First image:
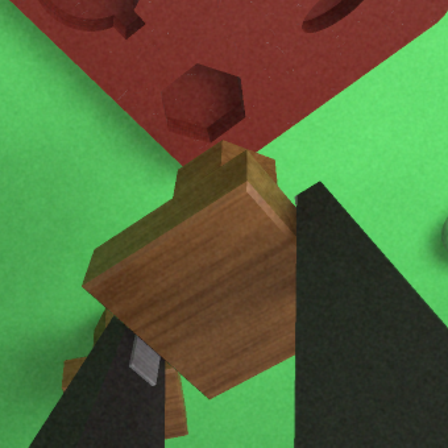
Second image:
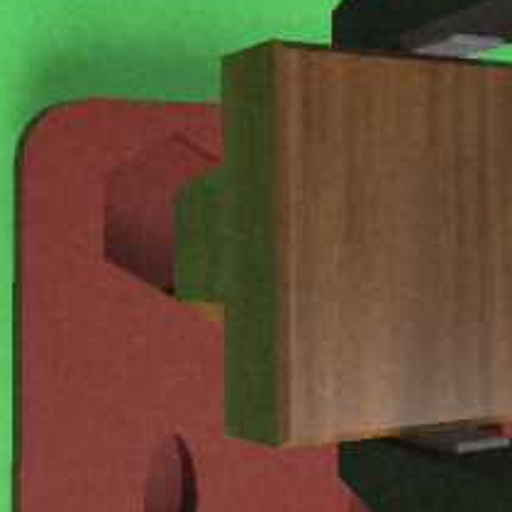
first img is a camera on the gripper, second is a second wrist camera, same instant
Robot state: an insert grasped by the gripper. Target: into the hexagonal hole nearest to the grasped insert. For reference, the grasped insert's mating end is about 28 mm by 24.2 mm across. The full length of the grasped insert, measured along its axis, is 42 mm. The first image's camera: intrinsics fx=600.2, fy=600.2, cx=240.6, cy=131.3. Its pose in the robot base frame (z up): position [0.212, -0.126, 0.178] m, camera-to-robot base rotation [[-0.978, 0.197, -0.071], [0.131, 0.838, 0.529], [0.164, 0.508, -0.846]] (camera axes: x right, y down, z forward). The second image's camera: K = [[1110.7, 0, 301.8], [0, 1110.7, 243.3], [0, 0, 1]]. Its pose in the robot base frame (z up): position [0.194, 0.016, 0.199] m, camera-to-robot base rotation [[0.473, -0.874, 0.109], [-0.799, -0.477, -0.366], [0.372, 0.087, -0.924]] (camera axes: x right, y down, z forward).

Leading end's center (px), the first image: [229, 188]
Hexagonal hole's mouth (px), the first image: [204, 104]
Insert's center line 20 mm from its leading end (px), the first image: [228, 236]
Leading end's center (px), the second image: [255, 244]
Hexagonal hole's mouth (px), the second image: [176, 216]
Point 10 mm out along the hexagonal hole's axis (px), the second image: [192, 219]
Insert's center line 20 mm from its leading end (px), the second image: [333, 243]
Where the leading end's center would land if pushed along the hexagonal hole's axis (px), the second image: [169, 222]
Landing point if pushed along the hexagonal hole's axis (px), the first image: [208, 105]

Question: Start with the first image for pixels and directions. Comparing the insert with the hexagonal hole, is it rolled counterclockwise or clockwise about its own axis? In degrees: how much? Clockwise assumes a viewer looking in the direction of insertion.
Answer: 0°

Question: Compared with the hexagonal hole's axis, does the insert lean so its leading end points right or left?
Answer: Right

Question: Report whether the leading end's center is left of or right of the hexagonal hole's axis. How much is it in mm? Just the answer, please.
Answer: 1.5 mm right

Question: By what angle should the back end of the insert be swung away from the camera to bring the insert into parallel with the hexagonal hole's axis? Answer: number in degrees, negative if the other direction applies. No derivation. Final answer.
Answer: +6
